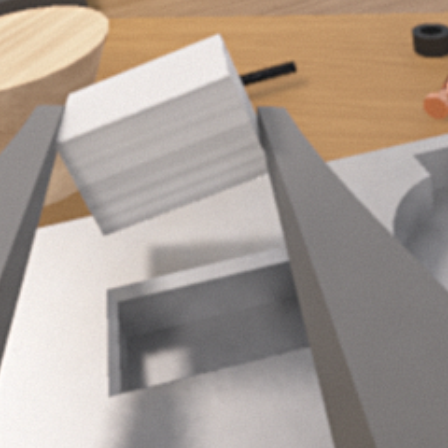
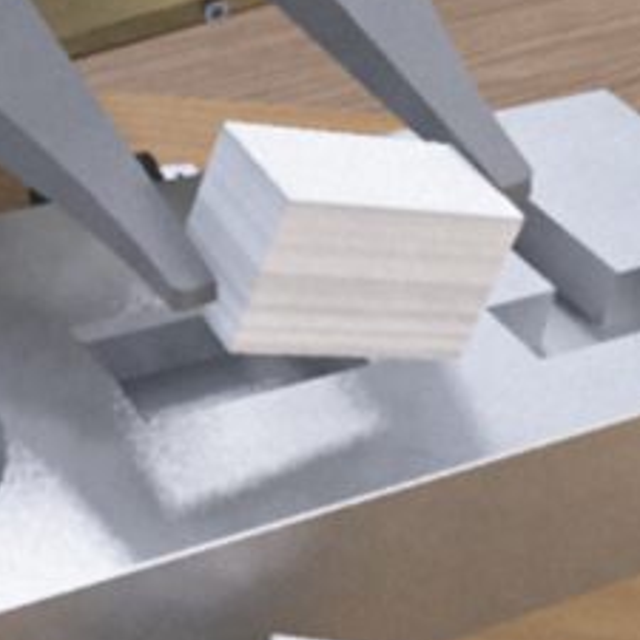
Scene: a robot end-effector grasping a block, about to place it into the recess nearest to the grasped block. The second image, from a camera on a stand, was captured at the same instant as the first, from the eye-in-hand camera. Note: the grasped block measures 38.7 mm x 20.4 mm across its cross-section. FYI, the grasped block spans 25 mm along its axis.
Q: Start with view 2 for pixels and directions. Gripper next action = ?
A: Tilt the block's back end 11 degrees to the left and 8 degrees toward the viewer, pivoting on its leading end. Roll it 6 degrees anticlockwise, as seen from its back end. Move the block 11.6 mm to the left and 15.6 mm away from the viewer. Then push it straight in.

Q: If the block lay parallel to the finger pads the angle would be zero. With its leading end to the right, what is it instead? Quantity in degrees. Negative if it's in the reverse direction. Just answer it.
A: -24
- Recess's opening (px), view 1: (213, 312)
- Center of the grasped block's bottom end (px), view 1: (185, 175)
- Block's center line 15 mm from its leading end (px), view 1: (159, 121)
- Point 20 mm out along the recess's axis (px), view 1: (197, 227)
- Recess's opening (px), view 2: (231, 343)
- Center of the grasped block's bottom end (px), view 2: (314, 317)
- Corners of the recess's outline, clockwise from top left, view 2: (86, 332), (301, 280), (374, 354), (152, 413)
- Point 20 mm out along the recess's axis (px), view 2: (247, 236)
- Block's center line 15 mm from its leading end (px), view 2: (351, 228)
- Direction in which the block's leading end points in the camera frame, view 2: [-0.30, 0.83, 0.47]
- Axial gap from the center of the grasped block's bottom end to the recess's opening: 18.4 mm
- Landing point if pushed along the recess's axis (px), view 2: (296, 417)
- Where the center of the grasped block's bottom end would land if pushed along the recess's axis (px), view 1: (199, 244)

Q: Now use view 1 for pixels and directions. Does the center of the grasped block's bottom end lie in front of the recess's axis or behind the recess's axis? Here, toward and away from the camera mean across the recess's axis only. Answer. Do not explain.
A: Behind

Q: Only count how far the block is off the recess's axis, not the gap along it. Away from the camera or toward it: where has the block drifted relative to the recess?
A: Away from it
